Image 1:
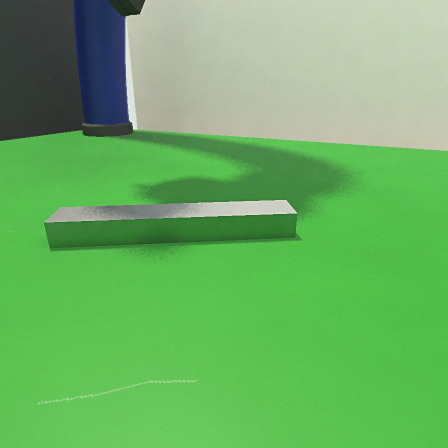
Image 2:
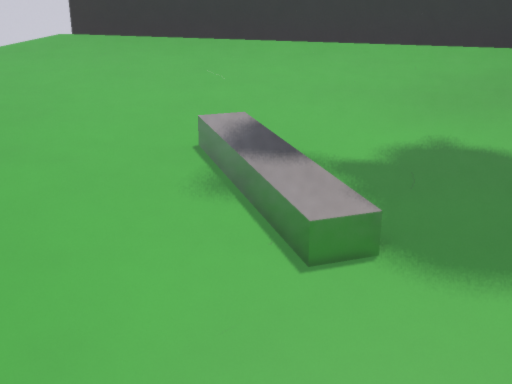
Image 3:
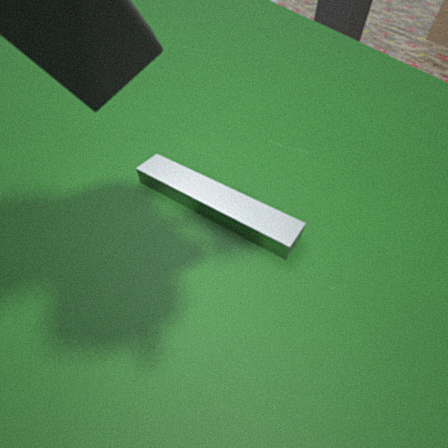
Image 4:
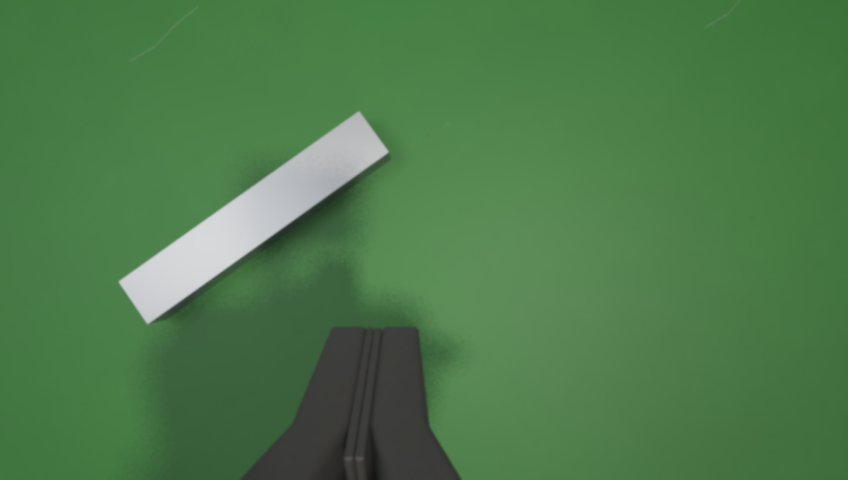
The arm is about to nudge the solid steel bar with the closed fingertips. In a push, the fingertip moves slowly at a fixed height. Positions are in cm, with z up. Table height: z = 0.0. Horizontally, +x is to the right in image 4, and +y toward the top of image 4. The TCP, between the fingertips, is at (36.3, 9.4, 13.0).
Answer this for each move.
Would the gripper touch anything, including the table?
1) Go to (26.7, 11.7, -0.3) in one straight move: Yes.
